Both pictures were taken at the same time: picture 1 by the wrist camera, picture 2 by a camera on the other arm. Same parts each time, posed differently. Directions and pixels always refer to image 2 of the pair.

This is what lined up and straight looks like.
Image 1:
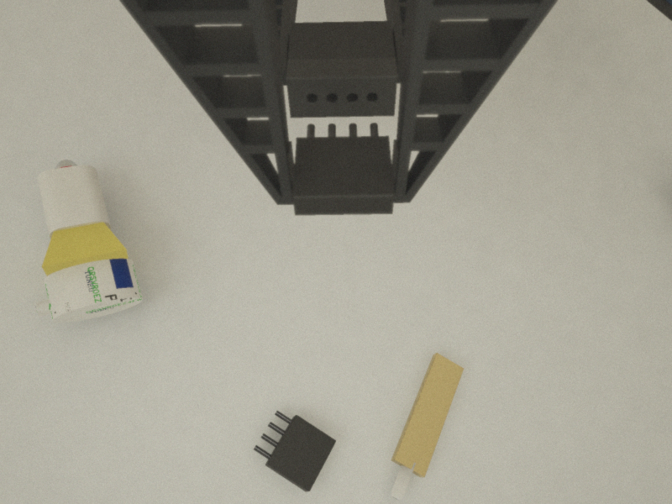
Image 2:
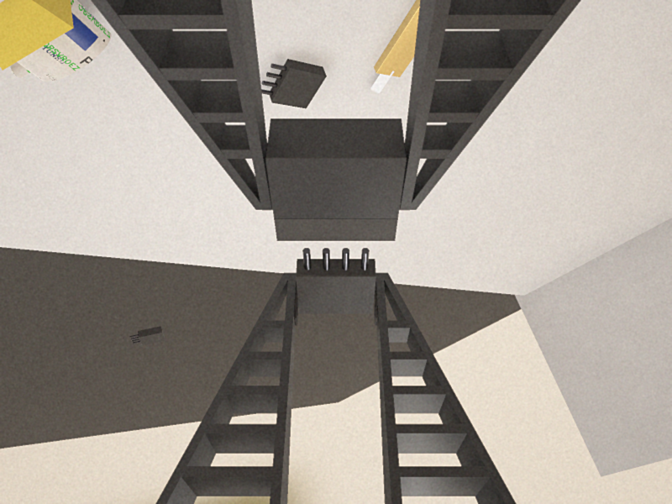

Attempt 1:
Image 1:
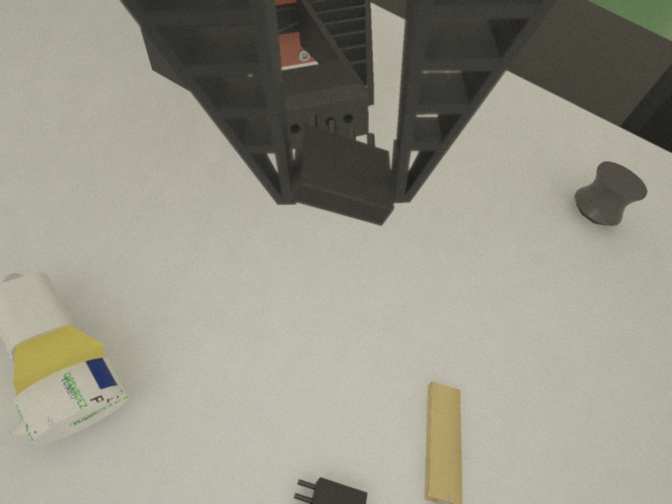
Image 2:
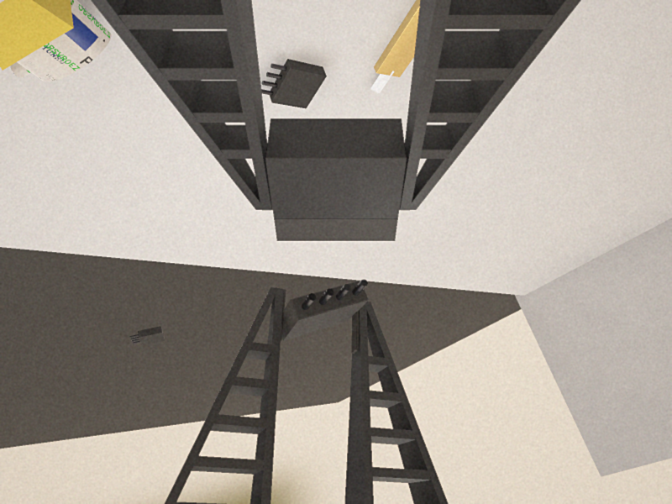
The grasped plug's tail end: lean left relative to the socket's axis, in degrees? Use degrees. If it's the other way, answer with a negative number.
17
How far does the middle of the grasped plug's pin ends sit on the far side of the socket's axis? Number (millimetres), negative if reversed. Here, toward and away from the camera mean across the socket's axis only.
-8
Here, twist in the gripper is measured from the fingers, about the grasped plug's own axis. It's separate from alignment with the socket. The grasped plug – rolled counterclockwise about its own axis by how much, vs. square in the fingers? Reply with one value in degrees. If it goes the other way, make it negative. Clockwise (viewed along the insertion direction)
-24
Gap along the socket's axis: 17 mm
